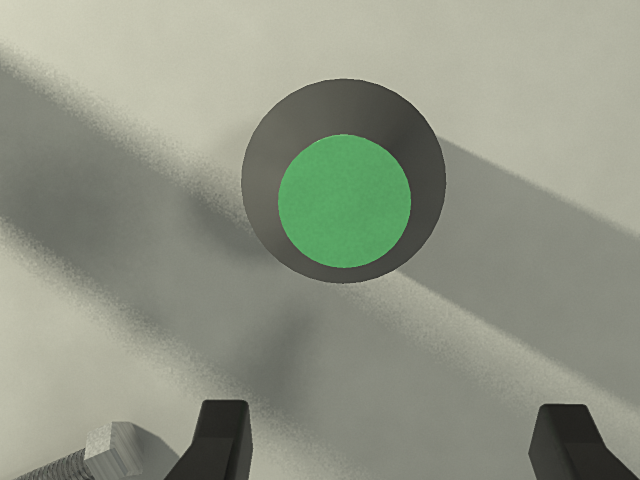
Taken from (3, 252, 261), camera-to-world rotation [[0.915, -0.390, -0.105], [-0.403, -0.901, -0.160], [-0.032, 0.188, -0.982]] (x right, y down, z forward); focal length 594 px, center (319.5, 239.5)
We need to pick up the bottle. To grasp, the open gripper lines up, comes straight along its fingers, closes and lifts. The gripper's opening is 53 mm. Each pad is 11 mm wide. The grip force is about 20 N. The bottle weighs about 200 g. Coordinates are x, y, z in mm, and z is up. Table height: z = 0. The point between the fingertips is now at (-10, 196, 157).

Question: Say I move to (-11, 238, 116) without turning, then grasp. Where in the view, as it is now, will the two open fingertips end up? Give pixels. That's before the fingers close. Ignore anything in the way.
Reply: (200, 202) and (415, 203)

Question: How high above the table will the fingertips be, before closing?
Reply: 116 mm

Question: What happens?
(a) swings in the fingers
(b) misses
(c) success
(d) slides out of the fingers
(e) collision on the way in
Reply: c

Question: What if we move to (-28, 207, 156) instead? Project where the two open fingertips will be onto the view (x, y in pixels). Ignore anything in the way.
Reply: (147, 406) and (422, 410)

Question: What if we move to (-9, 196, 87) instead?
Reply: (287, 311) and (461, 312)

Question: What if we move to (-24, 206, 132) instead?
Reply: (192, 356) and (422, 358)

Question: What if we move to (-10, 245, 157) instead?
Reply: (136, 192) and (436, 192)

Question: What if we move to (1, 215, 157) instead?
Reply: (261, 318) and (554, 321)
